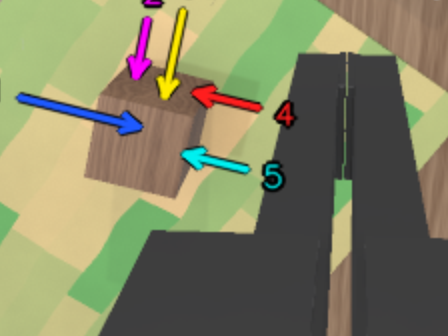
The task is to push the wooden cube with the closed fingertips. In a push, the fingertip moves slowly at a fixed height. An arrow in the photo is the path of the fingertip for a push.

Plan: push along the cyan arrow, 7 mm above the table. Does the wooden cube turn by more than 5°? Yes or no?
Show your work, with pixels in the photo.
The push goes from [246, 169] to [185, 154].
In the photo, it goes mostly left.
The center of mass is at [152, 126]. Projected to the push's height, it's at [160, 115].
The push's line passes below the center of mass.
Pushing left, below the center of mass, turns it clockwise.
Answer: Yes
